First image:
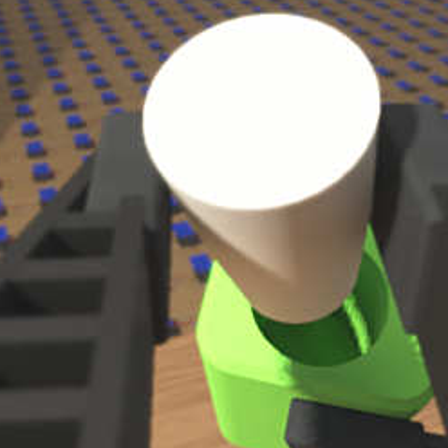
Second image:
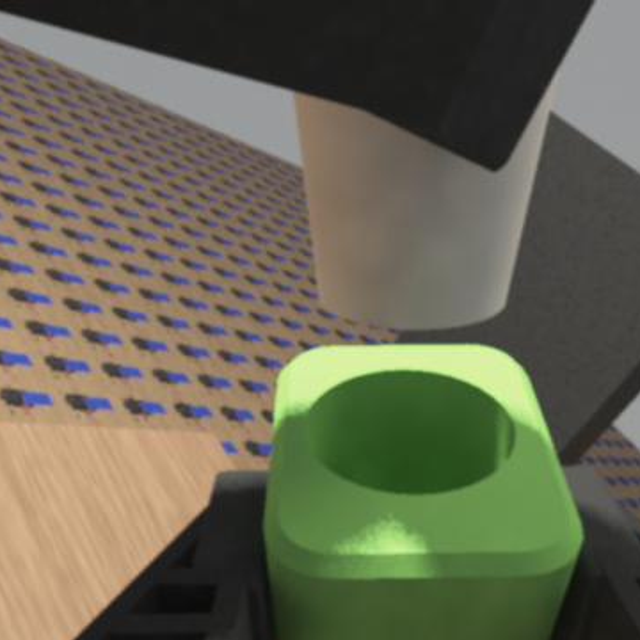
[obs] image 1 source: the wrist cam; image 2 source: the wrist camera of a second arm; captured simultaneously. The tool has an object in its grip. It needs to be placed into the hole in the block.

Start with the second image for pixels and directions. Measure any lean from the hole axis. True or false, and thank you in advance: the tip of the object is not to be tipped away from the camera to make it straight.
False

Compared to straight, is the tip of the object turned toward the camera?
Yes

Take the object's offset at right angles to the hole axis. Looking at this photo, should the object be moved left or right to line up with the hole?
It should be moved right.

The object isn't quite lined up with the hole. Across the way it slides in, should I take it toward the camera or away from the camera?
toward

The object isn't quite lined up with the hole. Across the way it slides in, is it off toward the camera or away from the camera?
away
